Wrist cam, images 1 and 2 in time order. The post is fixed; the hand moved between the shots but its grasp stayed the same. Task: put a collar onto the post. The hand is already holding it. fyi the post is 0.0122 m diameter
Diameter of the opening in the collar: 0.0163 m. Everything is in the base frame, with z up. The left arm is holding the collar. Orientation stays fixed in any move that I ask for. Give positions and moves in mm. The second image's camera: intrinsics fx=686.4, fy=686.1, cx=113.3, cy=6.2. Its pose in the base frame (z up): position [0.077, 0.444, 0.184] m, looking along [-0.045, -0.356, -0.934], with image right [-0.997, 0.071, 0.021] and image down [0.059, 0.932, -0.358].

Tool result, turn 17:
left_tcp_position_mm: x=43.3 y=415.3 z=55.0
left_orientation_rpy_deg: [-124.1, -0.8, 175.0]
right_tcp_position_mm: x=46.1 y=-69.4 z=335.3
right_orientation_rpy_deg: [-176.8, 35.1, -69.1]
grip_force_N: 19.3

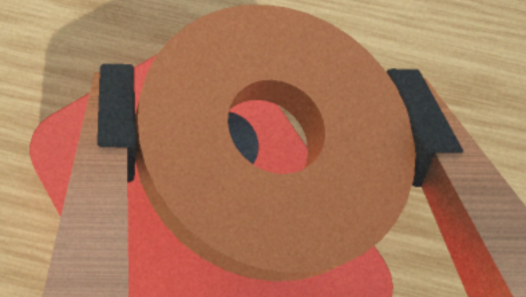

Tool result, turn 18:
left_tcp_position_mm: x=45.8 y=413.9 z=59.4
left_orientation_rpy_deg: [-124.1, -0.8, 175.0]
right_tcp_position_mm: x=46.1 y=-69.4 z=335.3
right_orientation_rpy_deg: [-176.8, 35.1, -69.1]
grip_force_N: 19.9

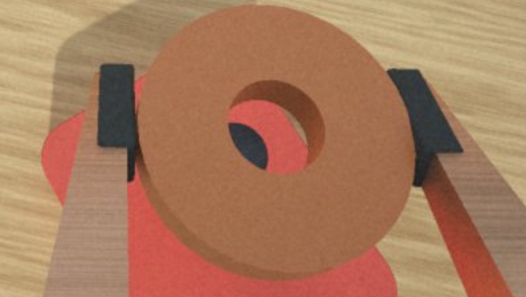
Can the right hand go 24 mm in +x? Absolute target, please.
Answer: x=70.1 y=-69.4 z=335.3

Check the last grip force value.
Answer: 19.9 N

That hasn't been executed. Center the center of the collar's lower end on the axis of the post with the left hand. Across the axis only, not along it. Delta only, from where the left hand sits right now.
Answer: x=3.3 y=0.6 z=0.0

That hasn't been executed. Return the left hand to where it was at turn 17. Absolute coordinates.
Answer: x=43.3 y=415.3 z=55.0
